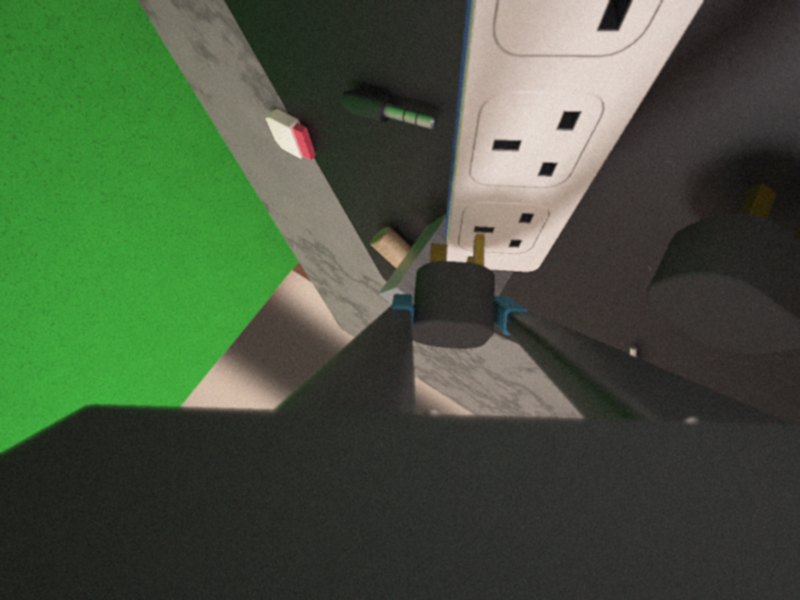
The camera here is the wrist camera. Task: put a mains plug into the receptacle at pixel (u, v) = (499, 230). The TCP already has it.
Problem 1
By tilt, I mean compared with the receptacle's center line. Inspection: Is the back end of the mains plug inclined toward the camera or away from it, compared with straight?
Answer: The back end is inclined 2° away from the camera.

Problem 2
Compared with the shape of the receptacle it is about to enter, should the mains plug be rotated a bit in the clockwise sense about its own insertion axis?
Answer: No

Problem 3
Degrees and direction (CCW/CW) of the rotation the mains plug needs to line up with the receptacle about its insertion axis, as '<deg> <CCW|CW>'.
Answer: 3 CCW

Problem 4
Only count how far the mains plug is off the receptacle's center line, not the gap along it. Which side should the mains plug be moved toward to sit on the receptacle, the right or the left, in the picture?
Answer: right

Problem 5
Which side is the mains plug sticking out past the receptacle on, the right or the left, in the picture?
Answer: left

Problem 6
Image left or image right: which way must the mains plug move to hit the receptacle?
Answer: Image right
